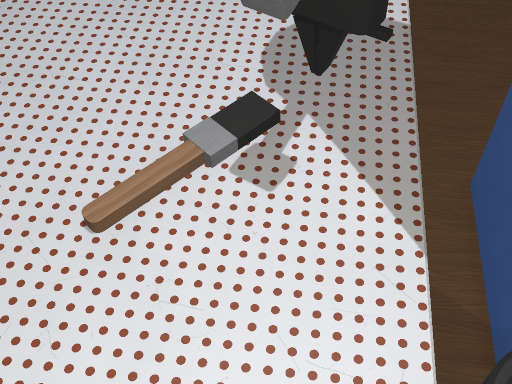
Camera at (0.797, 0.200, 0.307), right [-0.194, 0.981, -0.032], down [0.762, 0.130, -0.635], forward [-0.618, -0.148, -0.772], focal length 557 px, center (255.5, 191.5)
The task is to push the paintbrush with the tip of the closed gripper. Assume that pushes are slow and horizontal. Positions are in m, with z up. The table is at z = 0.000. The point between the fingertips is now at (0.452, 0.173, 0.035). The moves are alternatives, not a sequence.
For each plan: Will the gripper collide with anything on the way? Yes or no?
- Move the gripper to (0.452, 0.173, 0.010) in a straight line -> No
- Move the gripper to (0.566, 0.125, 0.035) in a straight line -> No
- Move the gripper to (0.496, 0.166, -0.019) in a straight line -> Yes
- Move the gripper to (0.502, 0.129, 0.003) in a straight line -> Yes
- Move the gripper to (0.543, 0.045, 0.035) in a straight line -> No
